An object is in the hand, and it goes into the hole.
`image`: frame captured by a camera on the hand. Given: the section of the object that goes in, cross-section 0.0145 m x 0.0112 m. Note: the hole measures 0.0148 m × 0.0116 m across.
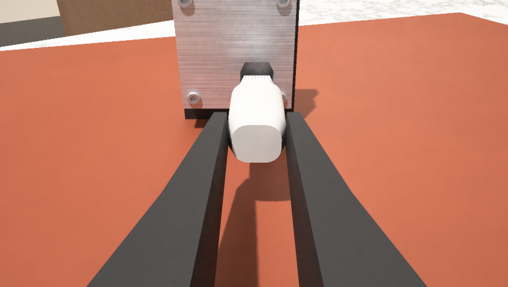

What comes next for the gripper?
It's lined up and straight, so slide it straight in.
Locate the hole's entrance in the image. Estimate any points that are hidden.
(256, 74)
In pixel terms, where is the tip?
(256, 88)
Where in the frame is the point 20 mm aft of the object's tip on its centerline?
(256, 110)
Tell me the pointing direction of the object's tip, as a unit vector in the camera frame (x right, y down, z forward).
[0.00, -0.51, 0.86]
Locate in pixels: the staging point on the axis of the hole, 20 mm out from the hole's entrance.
(256, 92)
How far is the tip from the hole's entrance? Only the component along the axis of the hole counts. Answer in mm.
16.2 mm
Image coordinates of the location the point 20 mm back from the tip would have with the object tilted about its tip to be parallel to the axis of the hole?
(256, 110)
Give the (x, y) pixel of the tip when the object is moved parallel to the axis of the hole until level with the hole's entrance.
(256, 74)
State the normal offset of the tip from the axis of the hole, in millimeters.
0.1
